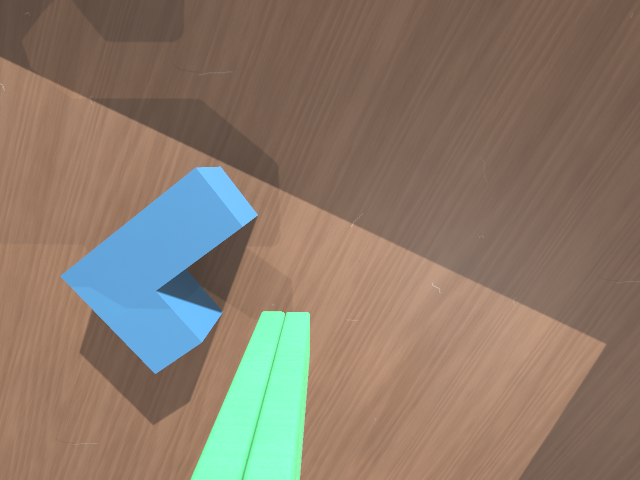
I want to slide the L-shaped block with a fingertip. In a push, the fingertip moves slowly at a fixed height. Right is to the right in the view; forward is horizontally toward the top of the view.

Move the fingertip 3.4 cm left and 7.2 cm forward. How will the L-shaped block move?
It slides, and turns counterclockwise by about 40° (seen from above).

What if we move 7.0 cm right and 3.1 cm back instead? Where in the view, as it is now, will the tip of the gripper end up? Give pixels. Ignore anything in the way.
[437, 393]

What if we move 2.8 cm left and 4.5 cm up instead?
[178, 411]

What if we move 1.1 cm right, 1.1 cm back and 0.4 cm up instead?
[310, 360]

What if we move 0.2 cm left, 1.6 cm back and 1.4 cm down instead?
[287, 346]
